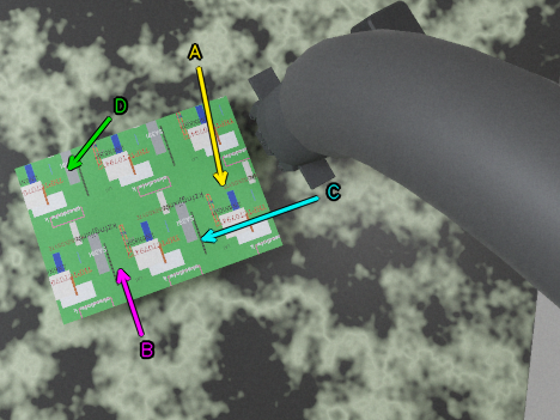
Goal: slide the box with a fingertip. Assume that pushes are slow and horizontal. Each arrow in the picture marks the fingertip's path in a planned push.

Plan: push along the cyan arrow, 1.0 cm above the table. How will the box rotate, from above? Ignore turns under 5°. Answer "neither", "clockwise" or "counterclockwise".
clockwise

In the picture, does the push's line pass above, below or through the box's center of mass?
Below it

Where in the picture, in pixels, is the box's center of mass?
(147, 206)

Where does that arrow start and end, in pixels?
From (316, 198) to (203, 238)
